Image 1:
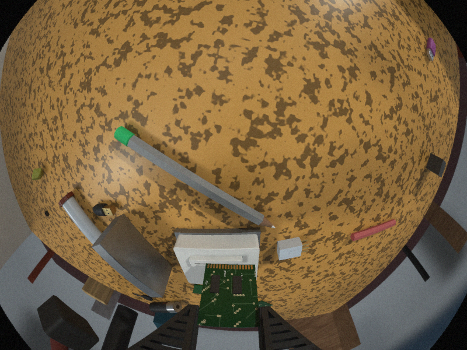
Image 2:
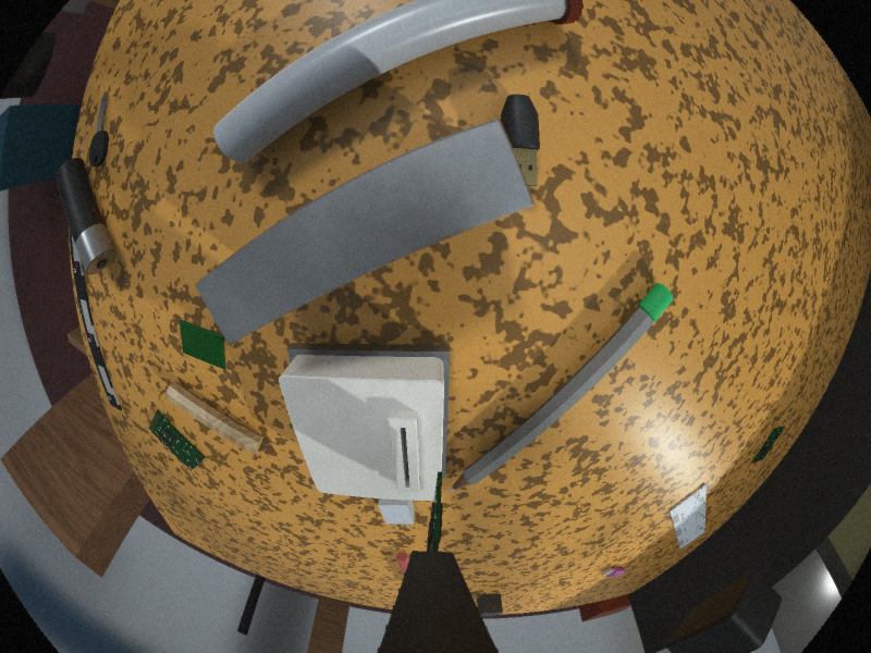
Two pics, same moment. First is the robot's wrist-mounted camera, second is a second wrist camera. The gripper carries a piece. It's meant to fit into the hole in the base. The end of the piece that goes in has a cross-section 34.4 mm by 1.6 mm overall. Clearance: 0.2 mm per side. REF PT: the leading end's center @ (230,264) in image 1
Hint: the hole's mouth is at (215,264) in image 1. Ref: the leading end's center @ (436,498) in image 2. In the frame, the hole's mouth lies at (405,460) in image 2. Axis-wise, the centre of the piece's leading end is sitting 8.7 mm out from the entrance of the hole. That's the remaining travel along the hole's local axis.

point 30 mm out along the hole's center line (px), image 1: (212,297)
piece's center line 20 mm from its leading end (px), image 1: (229,289)
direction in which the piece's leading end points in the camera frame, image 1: [0.02, -0.46, 0.89]
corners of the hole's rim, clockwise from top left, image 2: (399,427), (405,427), (410,487), (405,487)
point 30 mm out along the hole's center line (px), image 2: (398,529)
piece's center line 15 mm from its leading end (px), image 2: (433,531)
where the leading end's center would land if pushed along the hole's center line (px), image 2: (436,481)
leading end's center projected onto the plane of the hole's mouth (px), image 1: (230,255)
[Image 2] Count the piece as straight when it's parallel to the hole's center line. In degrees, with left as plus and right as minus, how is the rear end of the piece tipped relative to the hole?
+3°
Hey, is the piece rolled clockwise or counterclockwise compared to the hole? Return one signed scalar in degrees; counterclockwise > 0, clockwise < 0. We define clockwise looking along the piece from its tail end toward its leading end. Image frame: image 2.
-4
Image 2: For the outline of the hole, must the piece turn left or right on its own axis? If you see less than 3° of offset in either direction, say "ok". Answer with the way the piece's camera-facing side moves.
left
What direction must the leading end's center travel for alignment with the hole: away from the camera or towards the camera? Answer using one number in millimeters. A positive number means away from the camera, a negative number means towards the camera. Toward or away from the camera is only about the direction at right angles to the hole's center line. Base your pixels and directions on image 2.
-11.9
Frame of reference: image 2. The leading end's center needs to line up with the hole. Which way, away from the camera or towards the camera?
towards
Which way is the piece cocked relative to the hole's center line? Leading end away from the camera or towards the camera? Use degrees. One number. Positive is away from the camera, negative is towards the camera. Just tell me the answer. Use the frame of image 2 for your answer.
0
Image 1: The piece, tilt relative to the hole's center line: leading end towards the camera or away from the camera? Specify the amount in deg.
3° towards
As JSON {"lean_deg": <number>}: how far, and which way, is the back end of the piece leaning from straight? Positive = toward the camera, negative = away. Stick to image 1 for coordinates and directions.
{"lean_deg": -3}
